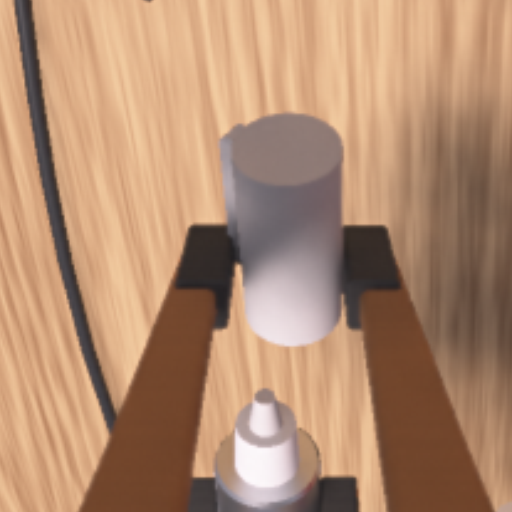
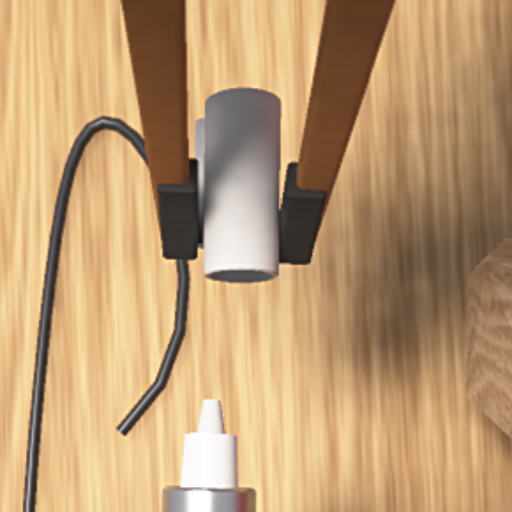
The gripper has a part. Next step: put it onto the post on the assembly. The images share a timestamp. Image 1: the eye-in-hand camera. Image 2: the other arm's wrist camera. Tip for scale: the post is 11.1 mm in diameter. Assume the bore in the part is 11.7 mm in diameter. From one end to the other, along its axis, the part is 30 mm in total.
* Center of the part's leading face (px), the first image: (293, 309)
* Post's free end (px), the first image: (264, 396)
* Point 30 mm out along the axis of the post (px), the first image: (259, 257)
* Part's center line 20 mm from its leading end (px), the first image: (289, 207)
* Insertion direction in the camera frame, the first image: [0.01, 0.76, 0.65]
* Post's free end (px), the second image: (211, 400)
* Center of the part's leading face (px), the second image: (241, 276)
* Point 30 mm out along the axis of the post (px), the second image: (216, 240)
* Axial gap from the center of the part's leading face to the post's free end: 23 mm
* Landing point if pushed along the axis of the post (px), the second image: (237, 399)
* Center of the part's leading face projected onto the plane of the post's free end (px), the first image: (294, 411)

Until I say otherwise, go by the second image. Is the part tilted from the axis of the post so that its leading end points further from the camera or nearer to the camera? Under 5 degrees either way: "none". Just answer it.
none

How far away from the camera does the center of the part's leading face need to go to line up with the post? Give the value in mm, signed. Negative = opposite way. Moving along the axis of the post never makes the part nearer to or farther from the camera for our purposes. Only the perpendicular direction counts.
3

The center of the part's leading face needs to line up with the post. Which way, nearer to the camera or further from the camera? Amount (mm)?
3 mm further

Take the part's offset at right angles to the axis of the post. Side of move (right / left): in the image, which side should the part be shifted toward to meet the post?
Left

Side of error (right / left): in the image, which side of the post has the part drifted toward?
Right

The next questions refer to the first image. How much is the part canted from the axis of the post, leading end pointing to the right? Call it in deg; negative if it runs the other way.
1
